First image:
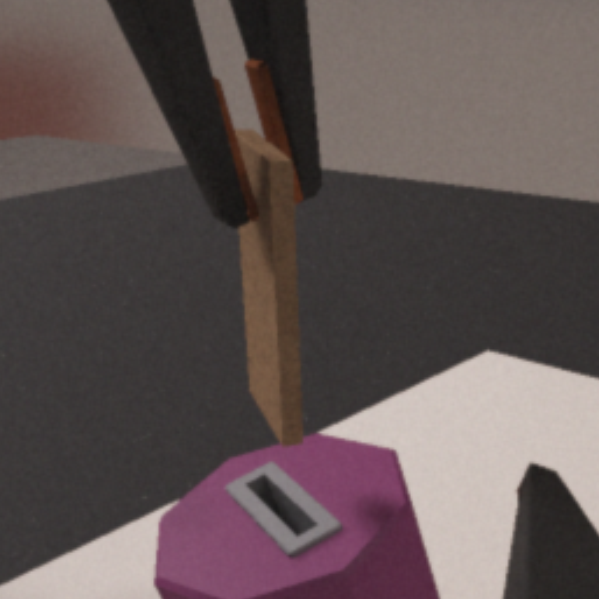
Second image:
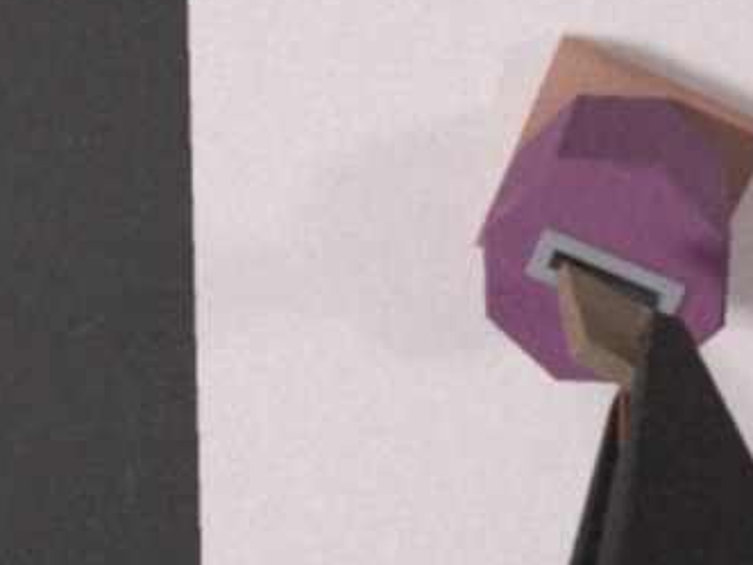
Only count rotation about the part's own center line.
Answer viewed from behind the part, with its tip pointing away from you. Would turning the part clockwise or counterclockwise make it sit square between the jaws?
Counterclockwise
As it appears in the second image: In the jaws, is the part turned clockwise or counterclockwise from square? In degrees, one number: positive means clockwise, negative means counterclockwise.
14
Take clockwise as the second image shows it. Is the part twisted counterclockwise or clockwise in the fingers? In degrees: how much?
Clockwise, 14°
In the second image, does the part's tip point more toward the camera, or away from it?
Away
